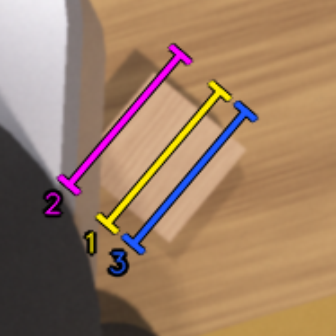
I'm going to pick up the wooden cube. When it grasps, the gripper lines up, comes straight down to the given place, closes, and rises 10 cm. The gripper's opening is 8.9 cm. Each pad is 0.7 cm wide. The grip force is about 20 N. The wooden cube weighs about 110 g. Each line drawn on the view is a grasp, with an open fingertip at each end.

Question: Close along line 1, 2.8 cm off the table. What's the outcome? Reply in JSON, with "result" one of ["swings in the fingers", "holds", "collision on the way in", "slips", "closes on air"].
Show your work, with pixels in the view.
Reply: Open fingertips: [107, 223] and [219, 90]
Way in: clear.
The fingers overlap it by 2.9 cm from their tips.
Width at the pads: 5.6 cm
Once gripped, the pads press on it head-on.
Weight: about 110 g
Center of mass: [160, 153], 0.2 cm horizontally from the middle of where it's gripped
The pads can hold that.
Answer: {"result": "holds"}
